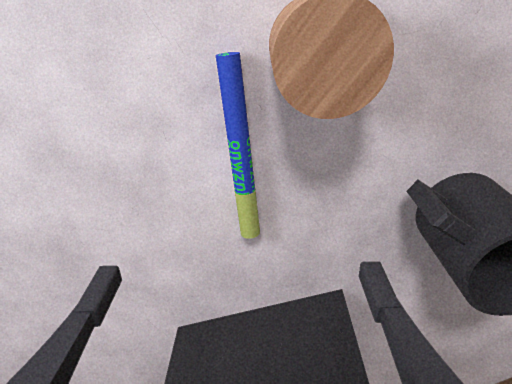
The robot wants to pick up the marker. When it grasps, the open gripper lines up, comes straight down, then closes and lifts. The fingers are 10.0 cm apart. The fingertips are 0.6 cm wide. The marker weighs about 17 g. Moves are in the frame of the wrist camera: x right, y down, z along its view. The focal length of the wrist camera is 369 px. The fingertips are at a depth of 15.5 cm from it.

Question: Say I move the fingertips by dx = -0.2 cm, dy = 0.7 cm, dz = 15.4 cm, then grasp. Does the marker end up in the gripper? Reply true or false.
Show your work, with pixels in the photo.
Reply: Open fingertips: (185, 241) and (305, 238)
Their height above the table: 0.7 cm
Way in: clear.
Between the pads: nothing. They close 0.4 cm to the side of it.
Answer: false

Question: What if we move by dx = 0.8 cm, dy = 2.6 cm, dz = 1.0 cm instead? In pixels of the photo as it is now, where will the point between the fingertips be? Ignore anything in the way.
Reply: (259, 323)

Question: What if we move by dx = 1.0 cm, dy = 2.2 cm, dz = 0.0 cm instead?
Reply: (264, 322)

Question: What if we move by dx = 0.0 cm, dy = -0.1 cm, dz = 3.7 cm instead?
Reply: (242, 254)

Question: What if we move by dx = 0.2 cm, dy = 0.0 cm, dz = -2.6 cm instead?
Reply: (242, 287)

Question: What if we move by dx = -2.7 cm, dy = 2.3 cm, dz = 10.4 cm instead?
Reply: (207, 272)

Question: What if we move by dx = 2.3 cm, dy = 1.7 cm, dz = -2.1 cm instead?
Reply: (299, 330)

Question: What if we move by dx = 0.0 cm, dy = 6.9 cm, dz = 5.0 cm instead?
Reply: (243, 375)
